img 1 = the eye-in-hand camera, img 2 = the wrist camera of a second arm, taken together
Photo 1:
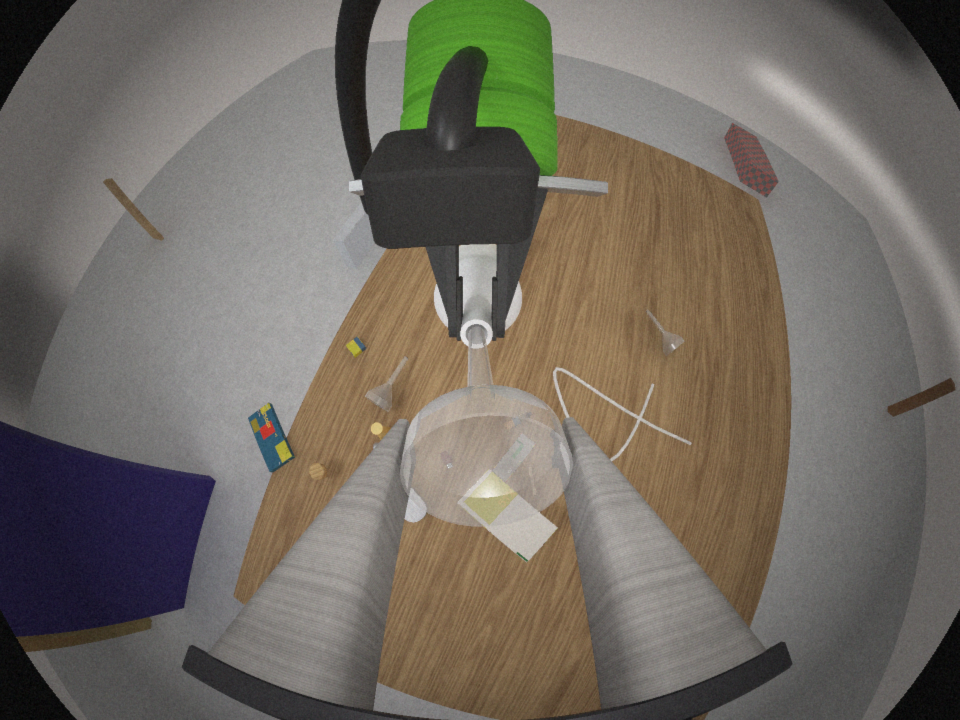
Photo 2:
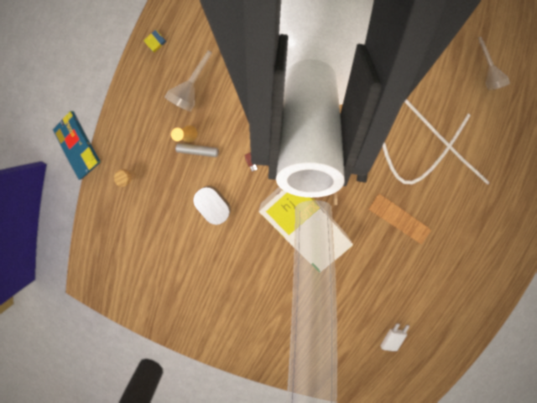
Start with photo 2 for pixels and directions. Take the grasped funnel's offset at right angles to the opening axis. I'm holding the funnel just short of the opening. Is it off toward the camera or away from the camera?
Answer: It's off toward the camera.

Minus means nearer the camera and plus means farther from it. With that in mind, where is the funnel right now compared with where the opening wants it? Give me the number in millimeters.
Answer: -4 mm

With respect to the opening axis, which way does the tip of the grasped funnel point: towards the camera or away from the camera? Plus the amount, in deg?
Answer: 0 deg

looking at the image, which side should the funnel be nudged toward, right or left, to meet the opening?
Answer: left

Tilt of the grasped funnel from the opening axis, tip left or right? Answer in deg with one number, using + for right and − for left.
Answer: -3
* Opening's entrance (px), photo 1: (476, 334)
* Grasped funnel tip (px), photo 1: (476, 333)
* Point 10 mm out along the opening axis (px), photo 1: (476, 343)
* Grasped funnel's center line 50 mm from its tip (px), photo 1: (481, 401)
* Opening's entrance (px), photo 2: (310, 181)
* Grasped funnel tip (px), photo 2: (313, 208)
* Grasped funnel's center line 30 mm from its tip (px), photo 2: (313, 368)
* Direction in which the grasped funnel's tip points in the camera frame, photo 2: [0.04, -0.90, 0.44]
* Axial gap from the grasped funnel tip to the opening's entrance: 8 mm
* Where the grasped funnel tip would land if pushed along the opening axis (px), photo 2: (314, 172)
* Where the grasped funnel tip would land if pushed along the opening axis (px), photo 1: (477, 326)

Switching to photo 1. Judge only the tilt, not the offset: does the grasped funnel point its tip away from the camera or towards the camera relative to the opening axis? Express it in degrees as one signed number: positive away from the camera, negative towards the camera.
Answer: 1

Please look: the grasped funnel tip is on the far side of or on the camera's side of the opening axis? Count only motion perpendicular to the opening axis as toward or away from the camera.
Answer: Camera's side

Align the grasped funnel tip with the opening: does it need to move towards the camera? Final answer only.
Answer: No
